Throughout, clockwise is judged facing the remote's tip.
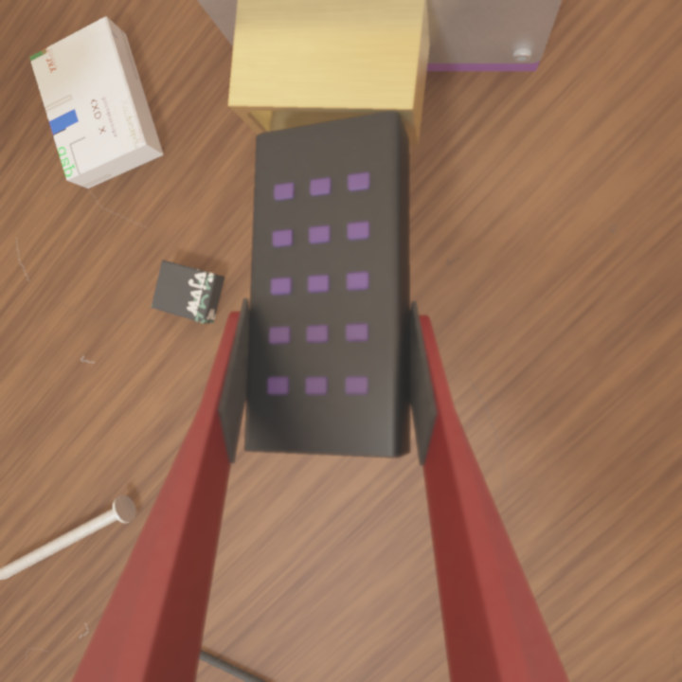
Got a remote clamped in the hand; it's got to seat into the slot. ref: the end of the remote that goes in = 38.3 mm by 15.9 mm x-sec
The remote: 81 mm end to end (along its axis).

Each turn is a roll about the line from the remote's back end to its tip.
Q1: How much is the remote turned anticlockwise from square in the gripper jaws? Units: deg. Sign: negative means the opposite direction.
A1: -19
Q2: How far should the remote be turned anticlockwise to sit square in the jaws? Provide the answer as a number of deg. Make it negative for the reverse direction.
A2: 19
